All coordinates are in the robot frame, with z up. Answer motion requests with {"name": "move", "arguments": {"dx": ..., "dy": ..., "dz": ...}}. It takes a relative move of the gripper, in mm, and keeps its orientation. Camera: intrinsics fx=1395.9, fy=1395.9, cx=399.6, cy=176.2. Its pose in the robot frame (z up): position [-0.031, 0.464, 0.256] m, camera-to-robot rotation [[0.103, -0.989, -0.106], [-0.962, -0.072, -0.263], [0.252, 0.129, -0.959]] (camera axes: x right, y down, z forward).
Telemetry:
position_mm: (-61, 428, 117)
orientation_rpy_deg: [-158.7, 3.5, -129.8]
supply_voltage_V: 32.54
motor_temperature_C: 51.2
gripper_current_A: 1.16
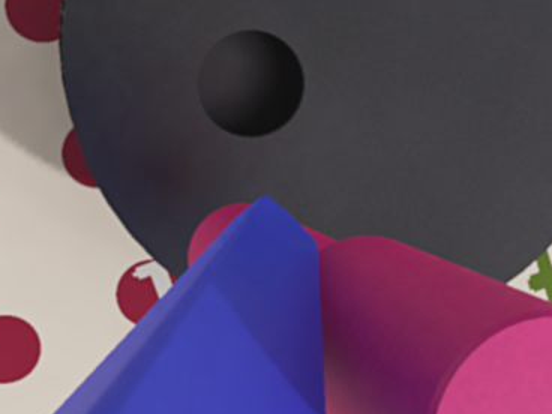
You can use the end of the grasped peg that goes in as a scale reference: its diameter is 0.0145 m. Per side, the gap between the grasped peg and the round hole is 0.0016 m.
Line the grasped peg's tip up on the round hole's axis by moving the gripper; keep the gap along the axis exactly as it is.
{"name": "move", "arguments": {"dx": 21, "dy": -6, "dz": 0}}

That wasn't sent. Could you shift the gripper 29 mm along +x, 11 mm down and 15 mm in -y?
{"name": "move", "arguments": {"dx": 29, "dy": -15, "dz": -11}}
